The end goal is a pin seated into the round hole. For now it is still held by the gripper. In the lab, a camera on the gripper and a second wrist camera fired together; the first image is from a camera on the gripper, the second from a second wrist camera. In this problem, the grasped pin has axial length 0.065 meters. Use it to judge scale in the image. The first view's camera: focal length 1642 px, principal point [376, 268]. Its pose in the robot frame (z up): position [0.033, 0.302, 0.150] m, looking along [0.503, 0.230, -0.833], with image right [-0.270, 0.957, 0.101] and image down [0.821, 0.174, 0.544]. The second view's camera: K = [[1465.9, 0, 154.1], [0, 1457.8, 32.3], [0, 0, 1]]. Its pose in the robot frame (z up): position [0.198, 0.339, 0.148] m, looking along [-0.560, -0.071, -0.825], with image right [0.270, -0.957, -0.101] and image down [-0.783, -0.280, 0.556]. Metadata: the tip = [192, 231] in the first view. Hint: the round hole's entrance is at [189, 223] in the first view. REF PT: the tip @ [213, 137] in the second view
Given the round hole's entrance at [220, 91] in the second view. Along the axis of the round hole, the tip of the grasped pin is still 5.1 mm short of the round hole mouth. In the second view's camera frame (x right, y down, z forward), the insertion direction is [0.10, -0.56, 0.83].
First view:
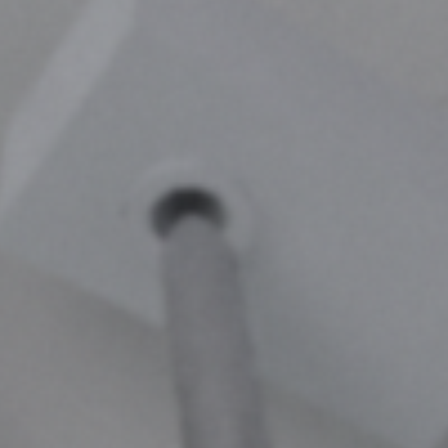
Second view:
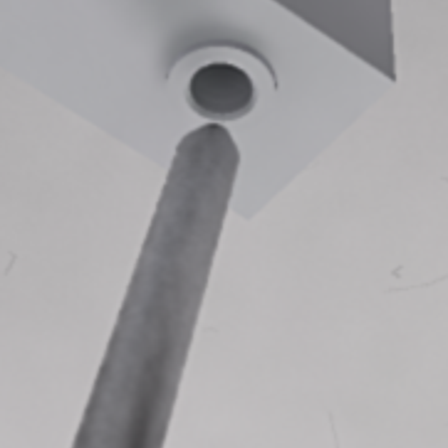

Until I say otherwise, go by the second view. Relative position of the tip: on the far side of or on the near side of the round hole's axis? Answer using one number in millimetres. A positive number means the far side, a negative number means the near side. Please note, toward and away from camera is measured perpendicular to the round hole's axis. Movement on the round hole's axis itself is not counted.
2.3

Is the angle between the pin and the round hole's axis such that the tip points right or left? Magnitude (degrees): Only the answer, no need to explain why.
5.5 degrees right

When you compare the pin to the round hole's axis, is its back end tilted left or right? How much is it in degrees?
5.5 degrees left

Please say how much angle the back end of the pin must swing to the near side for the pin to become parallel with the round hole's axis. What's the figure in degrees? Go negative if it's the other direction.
-8.1
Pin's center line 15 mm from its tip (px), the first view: [211, 351]
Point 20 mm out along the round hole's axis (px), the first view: [190, 353]
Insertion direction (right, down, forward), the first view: [-0.10, -0.54, 0.83]
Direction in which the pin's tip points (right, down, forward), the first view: [-0.19, -0.65, 0.73]
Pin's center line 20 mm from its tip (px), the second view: [180, 243]
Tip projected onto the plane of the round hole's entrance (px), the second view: [217, 108]
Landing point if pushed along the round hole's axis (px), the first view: [191, 201]
